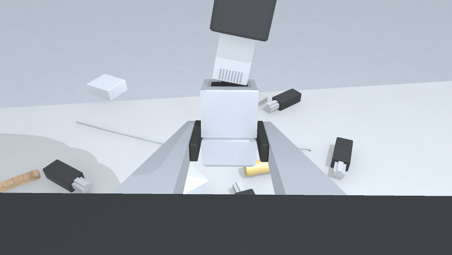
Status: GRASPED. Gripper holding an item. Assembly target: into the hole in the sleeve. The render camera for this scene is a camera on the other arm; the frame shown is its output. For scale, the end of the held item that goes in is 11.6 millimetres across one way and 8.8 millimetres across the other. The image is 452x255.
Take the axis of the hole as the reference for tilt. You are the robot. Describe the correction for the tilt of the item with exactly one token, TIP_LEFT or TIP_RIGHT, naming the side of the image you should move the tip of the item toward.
TIP_RIGHT
